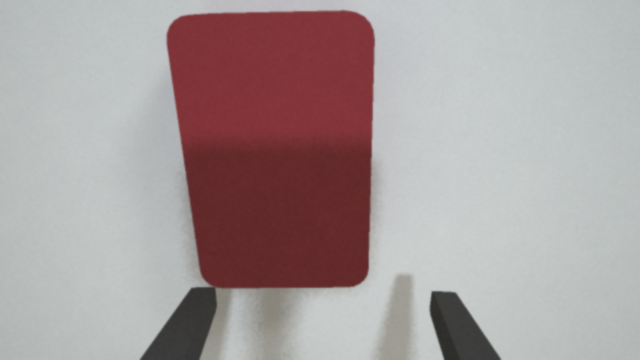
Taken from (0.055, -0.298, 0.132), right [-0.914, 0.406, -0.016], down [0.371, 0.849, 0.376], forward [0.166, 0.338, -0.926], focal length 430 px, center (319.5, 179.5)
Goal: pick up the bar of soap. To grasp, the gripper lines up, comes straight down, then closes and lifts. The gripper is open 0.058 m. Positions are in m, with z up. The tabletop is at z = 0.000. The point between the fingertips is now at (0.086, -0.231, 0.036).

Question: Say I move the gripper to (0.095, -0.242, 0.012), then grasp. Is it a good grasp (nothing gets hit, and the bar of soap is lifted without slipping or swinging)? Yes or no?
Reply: Yes
